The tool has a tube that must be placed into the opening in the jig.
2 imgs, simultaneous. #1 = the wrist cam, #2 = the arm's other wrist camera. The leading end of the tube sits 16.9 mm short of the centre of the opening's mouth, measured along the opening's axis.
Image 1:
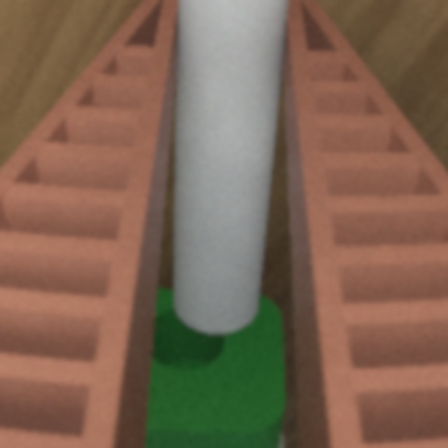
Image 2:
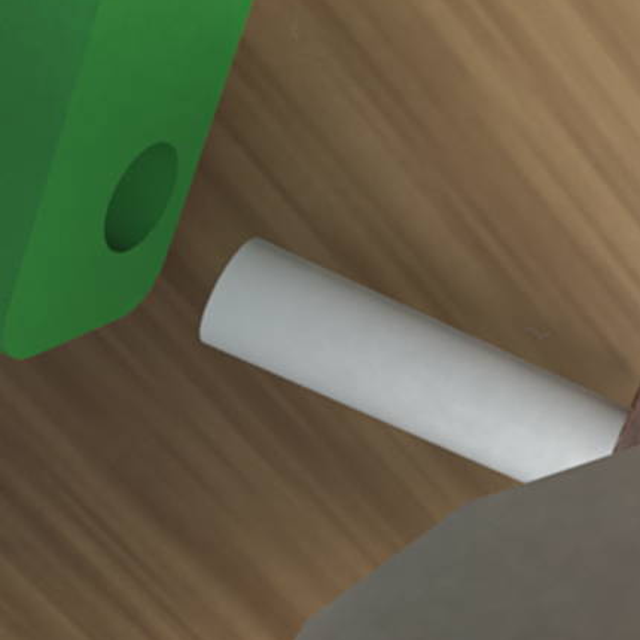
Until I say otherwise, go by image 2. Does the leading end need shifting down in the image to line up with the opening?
No

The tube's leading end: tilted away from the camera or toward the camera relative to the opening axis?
Toward

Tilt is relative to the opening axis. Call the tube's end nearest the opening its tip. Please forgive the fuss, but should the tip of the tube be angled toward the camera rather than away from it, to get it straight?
No

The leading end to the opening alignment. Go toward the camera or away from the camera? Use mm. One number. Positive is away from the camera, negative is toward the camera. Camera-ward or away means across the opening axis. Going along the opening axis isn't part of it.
-0.6

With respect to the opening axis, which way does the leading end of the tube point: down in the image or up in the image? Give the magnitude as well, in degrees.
Up, 1°
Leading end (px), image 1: (216, 301)
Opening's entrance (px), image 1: (184, 338)
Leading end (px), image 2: (231, 289)
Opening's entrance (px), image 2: (142, 197)
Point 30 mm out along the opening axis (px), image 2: (335, 283)
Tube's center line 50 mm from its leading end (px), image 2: (538, 427)
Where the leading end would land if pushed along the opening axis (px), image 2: (122, 241)
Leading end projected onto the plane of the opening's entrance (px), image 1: (215, 345)
